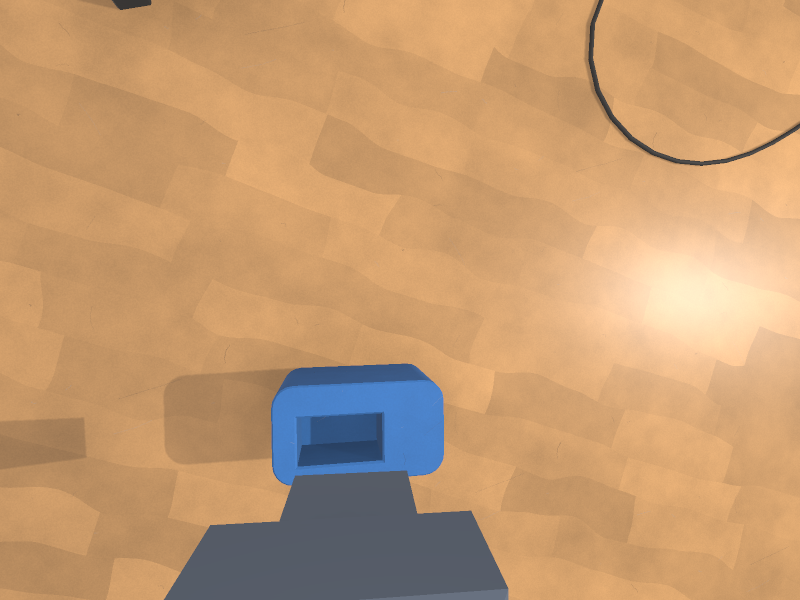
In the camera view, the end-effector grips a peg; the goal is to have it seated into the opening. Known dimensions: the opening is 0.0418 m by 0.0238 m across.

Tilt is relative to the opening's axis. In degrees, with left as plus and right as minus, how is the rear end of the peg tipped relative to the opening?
+4°
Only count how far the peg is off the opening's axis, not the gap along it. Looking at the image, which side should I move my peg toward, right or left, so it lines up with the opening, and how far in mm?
Left, 3.1 mm
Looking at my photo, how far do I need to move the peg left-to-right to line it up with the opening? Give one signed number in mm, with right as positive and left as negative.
-3.1 mm
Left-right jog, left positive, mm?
3.1 mm
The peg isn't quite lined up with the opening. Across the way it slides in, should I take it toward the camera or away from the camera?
away
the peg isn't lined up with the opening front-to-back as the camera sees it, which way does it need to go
back, away from the camera
